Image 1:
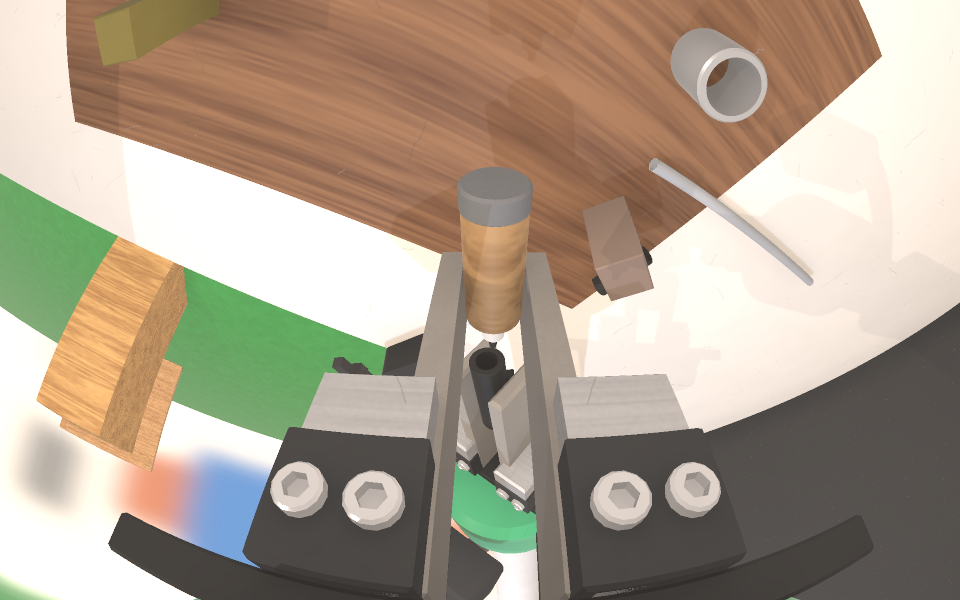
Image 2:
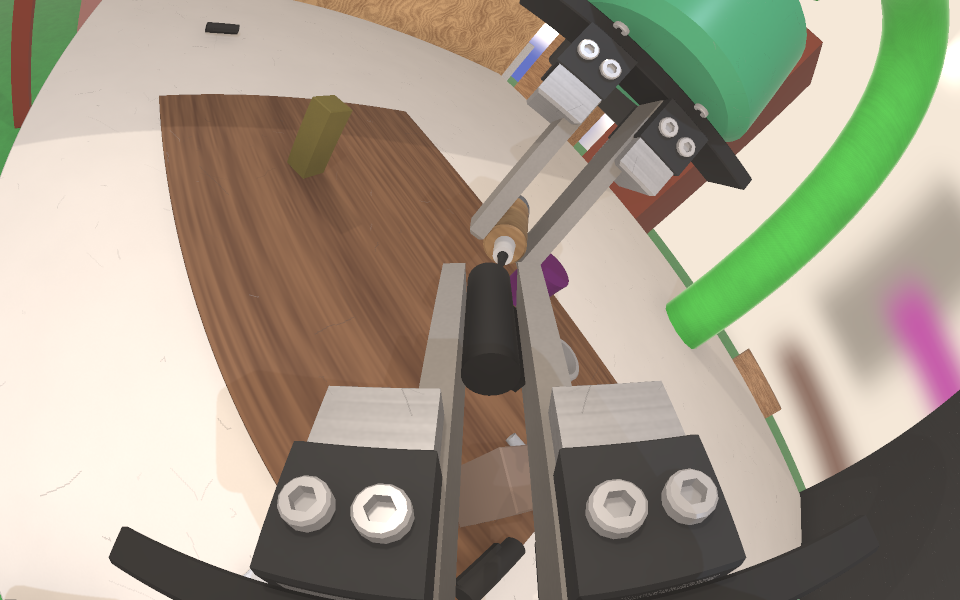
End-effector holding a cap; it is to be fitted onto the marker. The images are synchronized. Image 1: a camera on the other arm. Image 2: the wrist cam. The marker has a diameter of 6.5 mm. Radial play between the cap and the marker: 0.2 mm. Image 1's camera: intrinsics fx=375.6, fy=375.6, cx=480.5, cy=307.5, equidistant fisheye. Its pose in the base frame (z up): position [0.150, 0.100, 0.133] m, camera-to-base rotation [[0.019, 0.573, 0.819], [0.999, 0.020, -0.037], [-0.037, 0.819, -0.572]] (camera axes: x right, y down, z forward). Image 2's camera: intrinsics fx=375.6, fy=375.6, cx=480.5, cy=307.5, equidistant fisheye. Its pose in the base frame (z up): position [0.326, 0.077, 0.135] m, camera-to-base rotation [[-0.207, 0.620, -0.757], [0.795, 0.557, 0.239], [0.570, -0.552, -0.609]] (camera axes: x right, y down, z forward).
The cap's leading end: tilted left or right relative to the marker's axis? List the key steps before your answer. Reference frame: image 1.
Leading end at [486, 360]
10 mm back along its center line: [490, 380]
If it were straight, that would be at [486, 378]
The difference has a component of 3.4 px right
At about 3.18 px/mm, that's 3.4 / 3.18 = 1.1 mm
Its tail end leans asin(1.1 / 10) = 6° that way, so its leading end points left
Answer: Left
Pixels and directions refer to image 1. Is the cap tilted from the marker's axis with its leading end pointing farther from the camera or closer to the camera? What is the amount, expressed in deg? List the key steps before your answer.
Leading end at [486, 360]
10 mm back along its center line: [490, 380]
If it were straight, that would be at [486, 378]
The difference has a component of 1.8 px closer to the camera
At about 2.7 px/mm, that's 1.8 / 2.7 = 0.7 mm
Its tail end leans asin(0.7 / 10) = 4° that way, so its leading end points farther from the camera
Answer: Farther, 4°
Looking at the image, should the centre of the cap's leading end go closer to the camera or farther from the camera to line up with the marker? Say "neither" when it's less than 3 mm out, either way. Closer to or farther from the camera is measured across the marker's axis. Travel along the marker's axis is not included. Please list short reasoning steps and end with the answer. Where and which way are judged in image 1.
Image 1: leading end at [486, 360], marker at [492, 345]
Image 2: leading end at [489, 280], marker at [501, 263]
Let g be the gap along the axis, d the offset away from image 1's camera, and s the offset to the right in image 1
s ≈ -1.7 mm
In image 1 it looks 4.6 mm out along the axis: 0.6 g - 0.8 d - 0.01 s = 4.6
In image 2 it looks 4.8 mm out along the axis: 0.45 g + 0.78 d + 0.44 s = 4.8
Solving: g = 9.7 mm, d = 1.5 mm
Answer: neither
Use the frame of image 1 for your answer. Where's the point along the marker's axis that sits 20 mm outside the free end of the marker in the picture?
[492, 382]
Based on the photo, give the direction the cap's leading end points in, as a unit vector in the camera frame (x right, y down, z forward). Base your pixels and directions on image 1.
[-0.12, -0.72, -0.69]
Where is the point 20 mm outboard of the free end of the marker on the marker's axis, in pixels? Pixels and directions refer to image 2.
[493, 302]
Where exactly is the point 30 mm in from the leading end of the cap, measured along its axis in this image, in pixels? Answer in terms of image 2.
[490, 360]
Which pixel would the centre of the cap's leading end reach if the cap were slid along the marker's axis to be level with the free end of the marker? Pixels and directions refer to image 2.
[493, 263]
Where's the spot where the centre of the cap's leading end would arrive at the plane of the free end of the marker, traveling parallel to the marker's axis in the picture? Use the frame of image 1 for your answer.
[486, 340]
